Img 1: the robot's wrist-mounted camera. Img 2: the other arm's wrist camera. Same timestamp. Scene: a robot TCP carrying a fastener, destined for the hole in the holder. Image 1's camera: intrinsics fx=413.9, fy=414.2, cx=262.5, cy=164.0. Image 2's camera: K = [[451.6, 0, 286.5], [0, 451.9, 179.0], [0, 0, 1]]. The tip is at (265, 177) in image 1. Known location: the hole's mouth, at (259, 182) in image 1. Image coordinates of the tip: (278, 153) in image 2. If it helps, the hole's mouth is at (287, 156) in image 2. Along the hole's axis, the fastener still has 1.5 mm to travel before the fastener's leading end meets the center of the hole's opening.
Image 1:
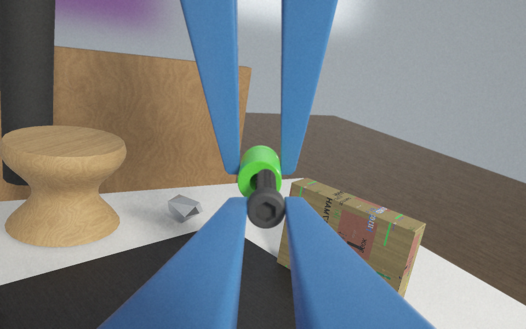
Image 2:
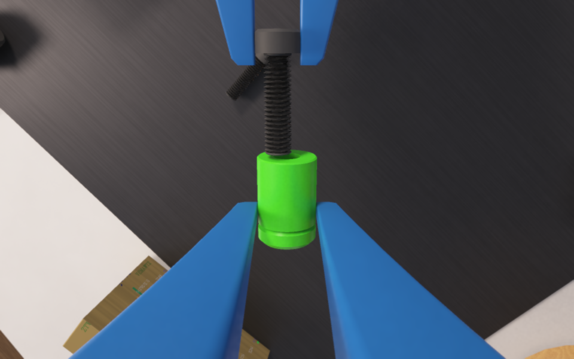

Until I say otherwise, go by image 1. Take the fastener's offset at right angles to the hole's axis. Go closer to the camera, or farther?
Farther.

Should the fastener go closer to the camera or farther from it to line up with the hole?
Farther

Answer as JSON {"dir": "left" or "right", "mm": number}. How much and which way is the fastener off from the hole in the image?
{"dir": "right", "mm": 2}

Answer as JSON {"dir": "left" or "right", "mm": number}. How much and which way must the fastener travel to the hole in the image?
{"dir": "left", "mm": 2}

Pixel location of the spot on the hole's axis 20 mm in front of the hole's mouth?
(258, 201)

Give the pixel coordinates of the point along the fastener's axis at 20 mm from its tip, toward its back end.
(265, 195)

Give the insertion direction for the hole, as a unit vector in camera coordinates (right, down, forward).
[0.01, -0.29, 0.96]

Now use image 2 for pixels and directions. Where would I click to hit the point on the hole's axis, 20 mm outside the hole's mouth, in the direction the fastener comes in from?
(287, 87)

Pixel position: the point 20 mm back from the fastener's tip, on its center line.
(277, 83)

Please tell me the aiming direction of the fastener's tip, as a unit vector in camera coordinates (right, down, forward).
[0.00, 0.96, 0.28]

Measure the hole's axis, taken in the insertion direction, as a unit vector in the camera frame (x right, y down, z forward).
[0.00, 0.96, 0.28]

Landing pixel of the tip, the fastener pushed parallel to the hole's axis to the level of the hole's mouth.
(278, 158)

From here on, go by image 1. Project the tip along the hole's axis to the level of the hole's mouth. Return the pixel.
(265, 176)

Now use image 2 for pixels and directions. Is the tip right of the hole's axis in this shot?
No

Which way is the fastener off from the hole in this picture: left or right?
left
